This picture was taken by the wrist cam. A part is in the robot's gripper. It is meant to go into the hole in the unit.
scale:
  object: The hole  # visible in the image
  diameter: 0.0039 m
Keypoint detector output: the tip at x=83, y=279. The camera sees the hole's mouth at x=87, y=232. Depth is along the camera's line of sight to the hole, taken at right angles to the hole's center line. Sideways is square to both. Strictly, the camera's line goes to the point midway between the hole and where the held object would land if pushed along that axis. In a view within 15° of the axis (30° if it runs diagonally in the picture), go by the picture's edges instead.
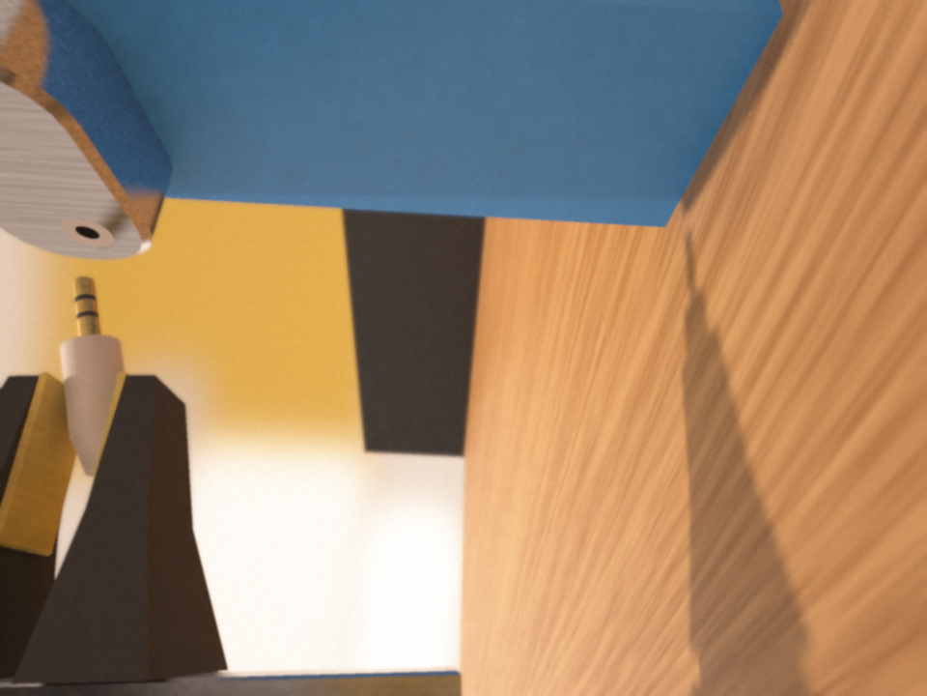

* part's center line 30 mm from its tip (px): x=101, y=430
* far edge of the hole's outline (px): x=85, y=237
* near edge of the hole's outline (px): x=89, y=227
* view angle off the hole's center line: 61°
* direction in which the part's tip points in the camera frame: [-0.30, -0.90, 0.32]
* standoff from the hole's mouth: 4.1 mm
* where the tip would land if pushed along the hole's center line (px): x=89, y=260
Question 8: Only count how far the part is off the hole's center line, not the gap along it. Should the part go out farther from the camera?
No
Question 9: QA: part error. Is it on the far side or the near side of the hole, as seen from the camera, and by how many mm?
Far side, 10.1 mm
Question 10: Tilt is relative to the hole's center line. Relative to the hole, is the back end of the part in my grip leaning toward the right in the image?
Yes
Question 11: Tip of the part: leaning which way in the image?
Left
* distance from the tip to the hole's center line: 10.3 mm
